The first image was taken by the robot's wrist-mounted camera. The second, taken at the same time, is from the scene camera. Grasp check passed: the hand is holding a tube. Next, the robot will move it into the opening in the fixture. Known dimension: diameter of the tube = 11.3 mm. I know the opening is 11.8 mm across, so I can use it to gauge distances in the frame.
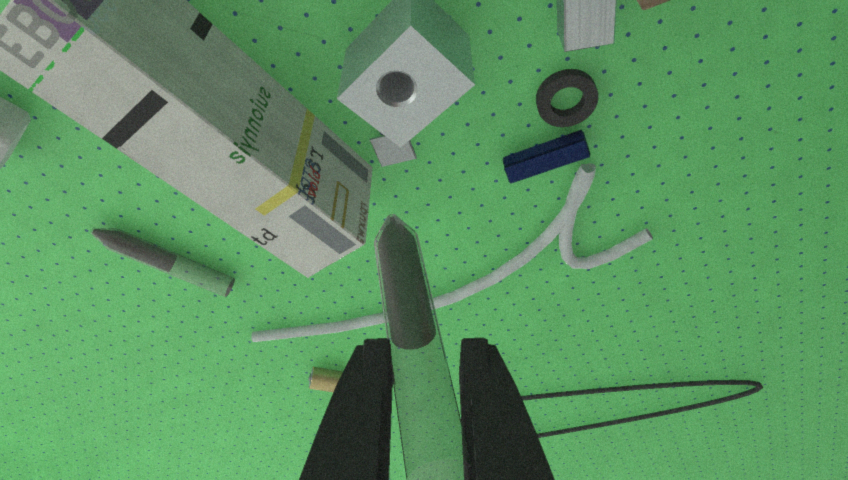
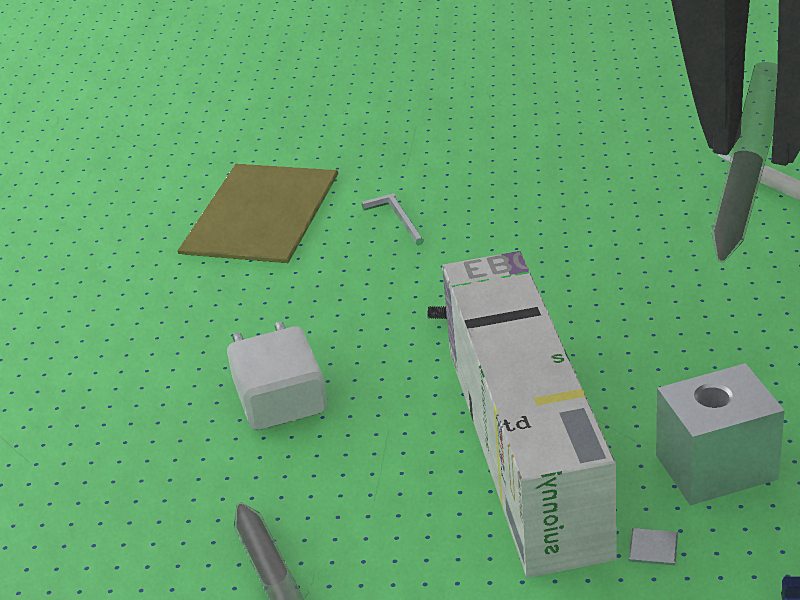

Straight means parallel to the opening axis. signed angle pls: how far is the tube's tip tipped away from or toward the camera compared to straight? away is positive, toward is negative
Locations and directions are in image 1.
+7°
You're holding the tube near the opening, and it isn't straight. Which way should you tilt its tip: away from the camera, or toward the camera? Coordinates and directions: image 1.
toward
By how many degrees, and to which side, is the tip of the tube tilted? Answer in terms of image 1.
8° to the left
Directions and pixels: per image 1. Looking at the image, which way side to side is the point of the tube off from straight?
Left
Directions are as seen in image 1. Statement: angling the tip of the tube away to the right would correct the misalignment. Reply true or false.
true
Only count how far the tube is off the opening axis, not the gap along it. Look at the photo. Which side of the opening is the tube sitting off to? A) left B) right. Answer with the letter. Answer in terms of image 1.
B
